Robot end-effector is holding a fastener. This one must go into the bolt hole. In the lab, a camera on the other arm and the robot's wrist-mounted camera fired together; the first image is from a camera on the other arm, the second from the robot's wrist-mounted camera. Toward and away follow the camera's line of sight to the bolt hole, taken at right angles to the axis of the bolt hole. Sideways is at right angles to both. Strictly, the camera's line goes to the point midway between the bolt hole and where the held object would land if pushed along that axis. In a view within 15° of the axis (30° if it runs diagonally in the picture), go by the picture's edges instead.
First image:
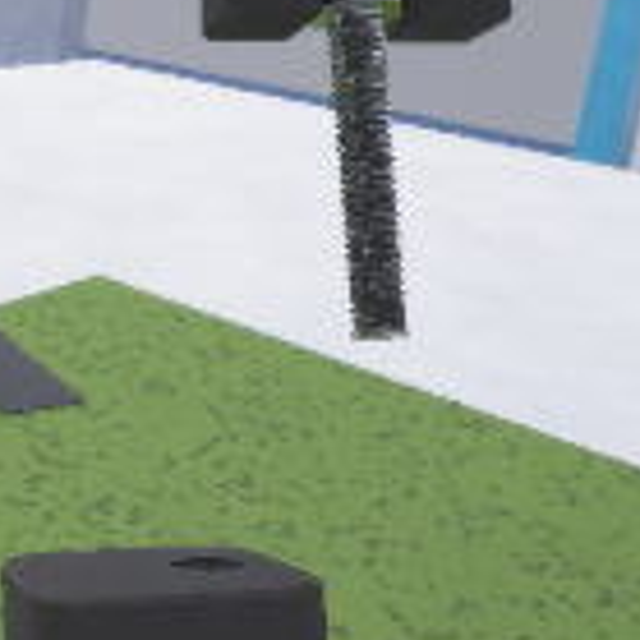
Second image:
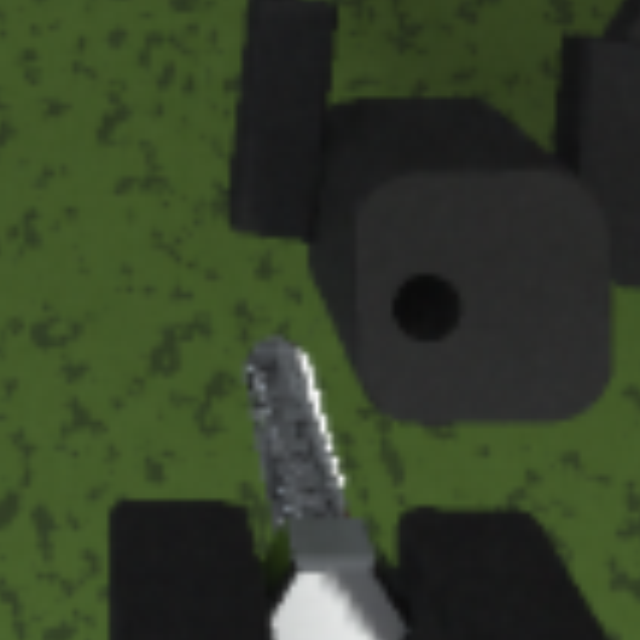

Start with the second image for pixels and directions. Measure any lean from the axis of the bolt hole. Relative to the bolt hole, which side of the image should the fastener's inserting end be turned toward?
Left

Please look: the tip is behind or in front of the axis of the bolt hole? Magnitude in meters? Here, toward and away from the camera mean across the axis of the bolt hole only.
In front, 0.009 m

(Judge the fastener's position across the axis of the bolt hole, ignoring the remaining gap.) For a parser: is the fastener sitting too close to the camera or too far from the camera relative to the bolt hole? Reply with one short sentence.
It is too close to the camera.

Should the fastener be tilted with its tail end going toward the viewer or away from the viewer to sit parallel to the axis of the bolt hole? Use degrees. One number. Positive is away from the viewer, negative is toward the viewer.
-3
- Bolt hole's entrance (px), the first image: (207, 563)
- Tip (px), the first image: (380, 337)
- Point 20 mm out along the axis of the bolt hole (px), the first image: (198, 356)
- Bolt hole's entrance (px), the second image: (427, 308)
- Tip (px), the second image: (275, 367)
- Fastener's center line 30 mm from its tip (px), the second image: (317, 549)
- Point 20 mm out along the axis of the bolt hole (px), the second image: (472, 380)
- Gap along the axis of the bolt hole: 0.021 m
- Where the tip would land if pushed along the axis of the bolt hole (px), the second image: (252, 291)
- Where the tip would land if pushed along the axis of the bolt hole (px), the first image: (393, 558)

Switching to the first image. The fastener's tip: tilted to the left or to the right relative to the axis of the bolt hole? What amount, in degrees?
Right, 1 deg
